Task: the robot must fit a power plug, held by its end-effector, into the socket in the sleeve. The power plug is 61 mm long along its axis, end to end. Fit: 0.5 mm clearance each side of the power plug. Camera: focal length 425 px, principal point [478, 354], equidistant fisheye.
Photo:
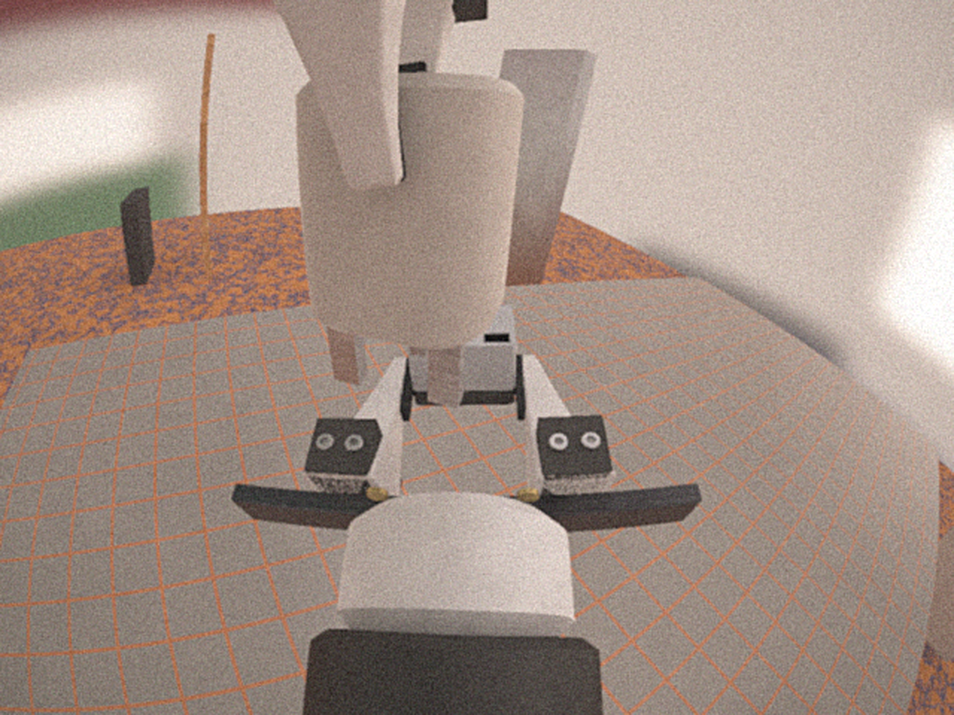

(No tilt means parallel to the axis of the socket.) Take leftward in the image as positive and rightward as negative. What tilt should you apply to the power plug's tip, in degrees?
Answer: -6°
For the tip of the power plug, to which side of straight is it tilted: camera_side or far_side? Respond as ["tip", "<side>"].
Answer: ["tip", "far_side"]
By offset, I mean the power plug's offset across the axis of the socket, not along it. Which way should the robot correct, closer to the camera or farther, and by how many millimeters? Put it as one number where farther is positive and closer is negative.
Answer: +41.3 mm
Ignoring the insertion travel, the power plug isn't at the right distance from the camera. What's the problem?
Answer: It's too close to the camera.
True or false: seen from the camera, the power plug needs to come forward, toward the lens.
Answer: False
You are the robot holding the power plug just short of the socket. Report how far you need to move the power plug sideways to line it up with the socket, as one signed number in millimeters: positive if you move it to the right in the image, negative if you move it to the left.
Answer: +14.7 mm
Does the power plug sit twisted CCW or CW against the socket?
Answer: It sits twisted 13° CW.
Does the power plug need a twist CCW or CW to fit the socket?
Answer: It needs a 13° twist CCW.
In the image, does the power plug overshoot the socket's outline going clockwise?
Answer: Yes.
